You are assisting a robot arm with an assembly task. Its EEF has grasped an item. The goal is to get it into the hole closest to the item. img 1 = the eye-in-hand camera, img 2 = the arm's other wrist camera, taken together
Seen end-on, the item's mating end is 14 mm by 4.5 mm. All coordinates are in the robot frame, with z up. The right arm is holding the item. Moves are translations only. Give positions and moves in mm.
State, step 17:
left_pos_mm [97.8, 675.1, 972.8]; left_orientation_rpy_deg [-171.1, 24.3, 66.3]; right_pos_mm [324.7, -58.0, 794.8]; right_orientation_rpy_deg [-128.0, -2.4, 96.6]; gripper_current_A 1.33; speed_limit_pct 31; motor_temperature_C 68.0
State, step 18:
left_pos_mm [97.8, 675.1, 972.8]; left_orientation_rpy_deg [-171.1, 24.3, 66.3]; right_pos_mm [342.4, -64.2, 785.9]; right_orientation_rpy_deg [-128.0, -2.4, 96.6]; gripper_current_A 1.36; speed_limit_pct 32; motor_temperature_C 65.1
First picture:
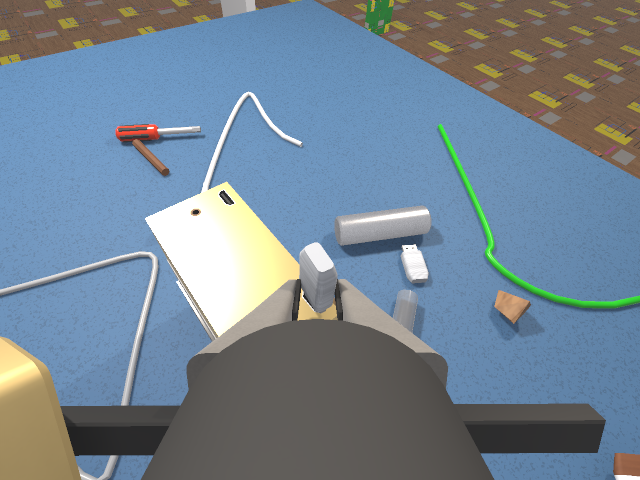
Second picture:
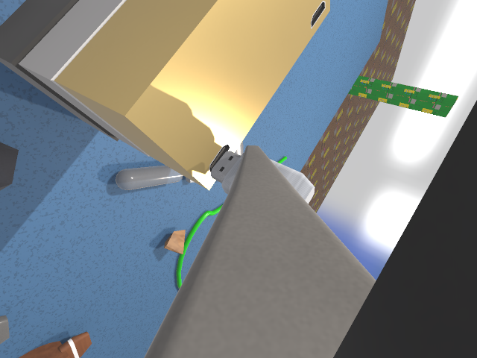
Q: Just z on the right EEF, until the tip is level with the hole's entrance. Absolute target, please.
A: [342.4, -64.2, 784.0]
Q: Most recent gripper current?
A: 1.36 A
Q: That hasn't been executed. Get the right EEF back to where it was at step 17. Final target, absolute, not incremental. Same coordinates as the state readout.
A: [324.7, -58.0, 794.8]
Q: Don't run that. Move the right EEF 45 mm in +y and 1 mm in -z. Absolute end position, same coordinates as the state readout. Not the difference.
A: [342.4, -19.2, 784.9]
